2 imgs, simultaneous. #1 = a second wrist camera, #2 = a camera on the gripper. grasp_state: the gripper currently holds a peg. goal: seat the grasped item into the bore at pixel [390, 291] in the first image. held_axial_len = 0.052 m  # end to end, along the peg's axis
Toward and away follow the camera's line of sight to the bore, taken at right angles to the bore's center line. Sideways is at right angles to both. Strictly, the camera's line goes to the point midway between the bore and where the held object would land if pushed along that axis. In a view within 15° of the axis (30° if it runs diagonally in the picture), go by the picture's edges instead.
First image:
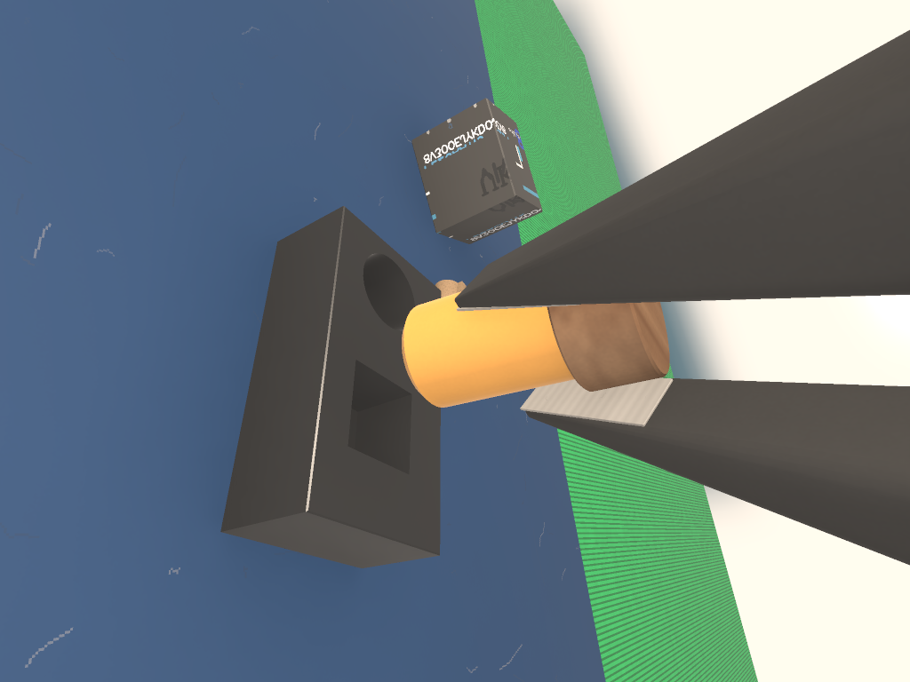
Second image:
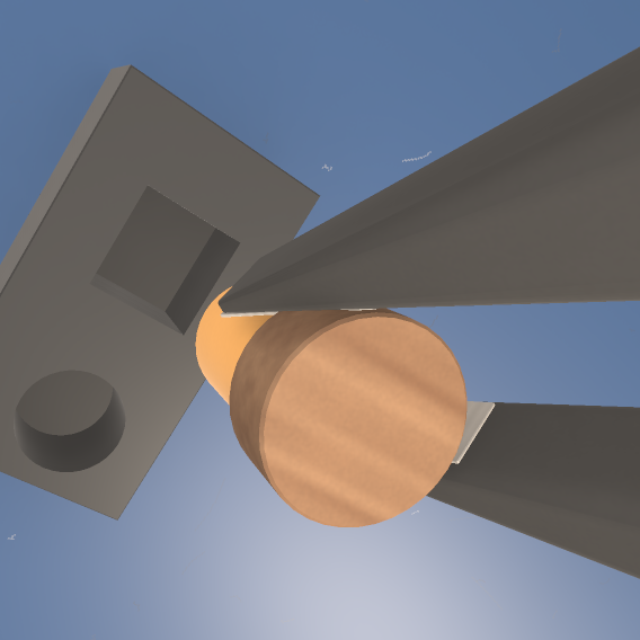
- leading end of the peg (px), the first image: [427, 357]
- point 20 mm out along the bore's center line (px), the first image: [443, 268]
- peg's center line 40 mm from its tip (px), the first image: [590, 314]
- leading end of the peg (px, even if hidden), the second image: [253, 339]
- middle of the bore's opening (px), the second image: [70, 422]
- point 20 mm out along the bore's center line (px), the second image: [79, 460]
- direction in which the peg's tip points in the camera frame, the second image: [-0.26, -0.25, 0.93]
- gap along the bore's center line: 26.3 mm
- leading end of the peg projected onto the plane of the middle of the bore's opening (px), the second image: [218, 305]
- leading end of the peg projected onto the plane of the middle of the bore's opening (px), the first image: [343, 387]
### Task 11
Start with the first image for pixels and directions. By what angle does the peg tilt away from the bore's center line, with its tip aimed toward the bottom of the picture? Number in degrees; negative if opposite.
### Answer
-4.1
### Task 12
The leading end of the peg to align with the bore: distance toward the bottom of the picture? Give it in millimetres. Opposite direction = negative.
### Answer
-20.0
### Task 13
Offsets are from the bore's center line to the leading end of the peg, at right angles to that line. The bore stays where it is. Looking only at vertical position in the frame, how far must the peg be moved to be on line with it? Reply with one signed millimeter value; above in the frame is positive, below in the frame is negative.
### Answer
+20.0 mm
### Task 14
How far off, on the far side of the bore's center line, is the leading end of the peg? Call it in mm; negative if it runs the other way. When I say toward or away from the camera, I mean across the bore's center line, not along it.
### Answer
-38.4
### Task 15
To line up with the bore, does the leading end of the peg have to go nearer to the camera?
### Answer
no
